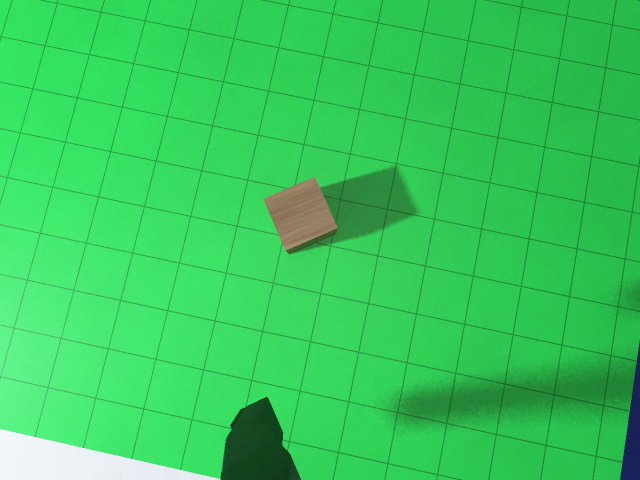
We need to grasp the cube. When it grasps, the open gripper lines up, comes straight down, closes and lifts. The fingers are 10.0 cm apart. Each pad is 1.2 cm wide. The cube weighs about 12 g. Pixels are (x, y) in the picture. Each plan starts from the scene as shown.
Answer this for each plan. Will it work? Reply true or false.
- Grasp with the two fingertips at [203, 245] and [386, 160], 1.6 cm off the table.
true
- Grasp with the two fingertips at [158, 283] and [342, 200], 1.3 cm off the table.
true
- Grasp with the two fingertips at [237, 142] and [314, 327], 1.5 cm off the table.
true
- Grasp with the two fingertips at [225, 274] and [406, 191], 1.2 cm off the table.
true
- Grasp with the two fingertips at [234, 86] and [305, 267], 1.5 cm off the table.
true
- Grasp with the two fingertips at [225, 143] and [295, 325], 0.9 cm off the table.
false
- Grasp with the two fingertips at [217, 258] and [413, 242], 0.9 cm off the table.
false
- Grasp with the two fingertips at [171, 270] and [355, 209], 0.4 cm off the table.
true
